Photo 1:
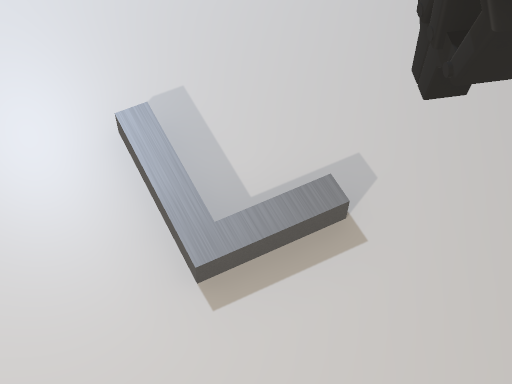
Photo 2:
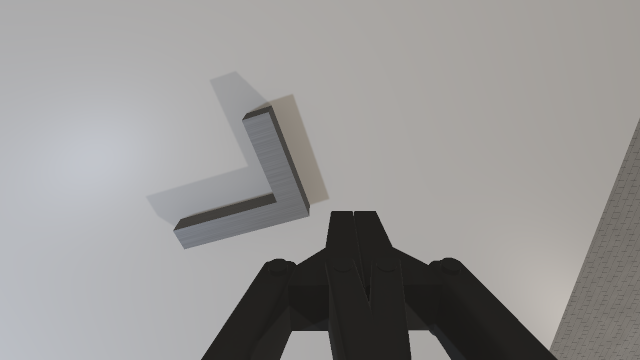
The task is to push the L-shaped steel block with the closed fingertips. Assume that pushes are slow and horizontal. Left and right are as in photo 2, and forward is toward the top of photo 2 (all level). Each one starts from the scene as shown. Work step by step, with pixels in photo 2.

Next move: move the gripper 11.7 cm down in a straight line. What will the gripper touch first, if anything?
Path of the gripper's tip: [352, 231] to [337, 119]
Height above the table: 15.8 cm to 4.1 cm
Nothing is in the way.
Answer: Nothing

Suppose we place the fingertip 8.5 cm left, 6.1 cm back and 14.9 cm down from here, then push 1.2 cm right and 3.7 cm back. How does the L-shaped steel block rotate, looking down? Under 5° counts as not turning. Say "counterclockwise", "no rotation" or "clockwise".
Center of mass: [254, 195]
Path: [225, 183] to [244, 222]
Looking along the push, its line passes 1.7 cm right of the center of mass.
Pushing on the right turns it counterclockwise.
Answer: counterclockwise

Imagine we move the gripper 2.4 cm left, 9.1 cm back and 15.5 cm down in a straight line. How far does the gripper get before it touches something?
Path of the gripper's tip: [352, 231] to [304, 211]
Height above the table: 15.8 cm to 0.2 cm
After 16.5 cm, a finger hits the L-shaped steel block at [306, 216].
Answer: About 16.5 cm

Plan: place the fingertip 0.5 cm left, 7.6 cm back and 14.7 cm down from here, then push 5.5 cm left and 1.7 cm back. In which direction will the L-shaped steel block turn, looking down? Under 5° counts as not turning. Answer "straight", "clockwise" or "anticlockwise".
Center of mass: [254, 195]
Path: [326, 200] to [259, 218]
Looking along the push, its line passes 2.1 cm left of the center of mass.
Pushing on the left turns it clockwise.
Answer: clockwise

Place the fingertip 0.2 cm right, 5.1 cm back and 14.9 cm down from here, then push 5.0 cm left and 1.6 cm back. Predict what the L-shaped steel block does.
Center of mass: [254, 195]
Path: [337, 171] to [273, 189]
Looking along the push, its line passes 0.1 cm right of the center of mass.
That leaves almost no lever to turn it.
Answer: It slides along with almost no turn.
